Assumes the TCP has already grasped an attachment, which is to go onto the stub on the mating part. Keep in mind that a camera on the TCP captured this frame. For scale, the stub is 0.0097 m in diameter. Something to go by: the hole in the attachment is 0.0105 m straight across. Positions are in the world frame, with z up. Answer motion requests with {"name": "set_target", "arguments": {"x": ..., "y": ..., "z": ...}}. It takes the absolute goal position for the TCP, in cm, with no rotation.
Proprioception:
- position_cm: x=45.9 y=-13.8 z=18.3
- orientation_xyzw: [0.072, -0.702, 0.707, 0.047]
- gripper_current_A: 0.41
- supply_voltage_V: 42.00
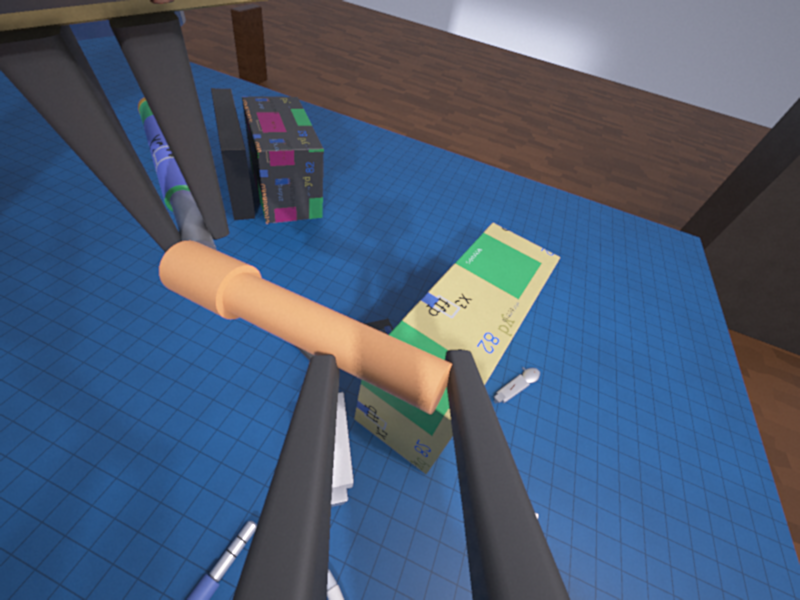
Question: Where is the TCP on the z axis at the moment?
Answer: 18.3 cm
